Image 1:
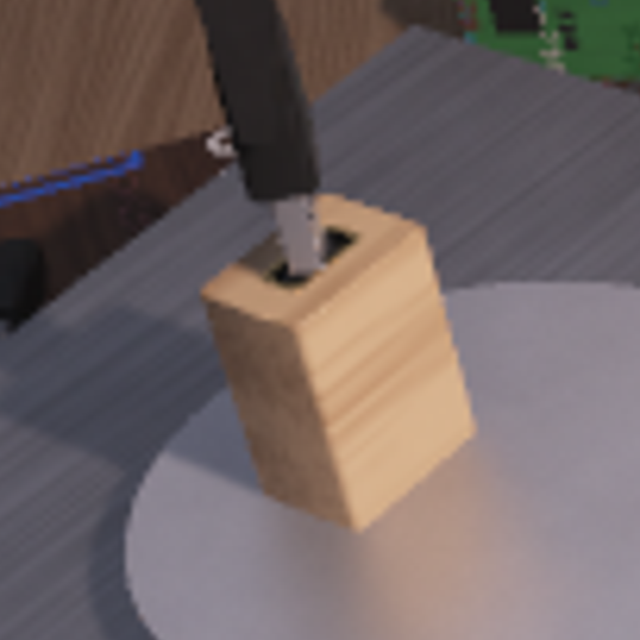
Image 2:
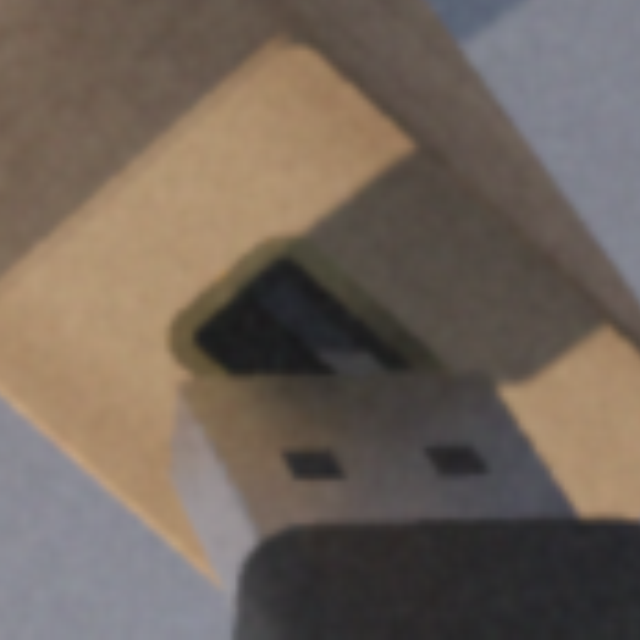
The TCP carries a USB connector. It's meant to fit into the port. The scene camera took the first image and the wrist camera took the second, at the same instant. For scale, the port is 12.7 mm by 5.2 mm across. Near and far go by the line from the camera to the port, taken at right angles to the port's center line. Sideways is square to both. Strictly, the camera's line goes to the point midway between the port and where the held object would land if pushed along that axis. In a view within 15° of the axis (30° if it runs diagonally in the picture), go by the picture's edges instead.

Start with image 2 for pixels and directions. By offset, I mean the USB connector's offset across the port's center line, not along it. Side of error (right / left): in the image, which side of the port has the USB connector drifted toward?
Left
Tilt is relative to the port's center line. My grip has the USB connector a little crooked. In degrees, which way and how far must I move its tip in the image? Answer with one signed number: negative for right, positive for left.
-2°
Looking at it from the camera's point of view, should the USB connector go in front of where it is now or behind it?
behind
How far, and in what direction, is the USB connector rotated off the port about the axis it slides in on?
44 degrees counterclockwise
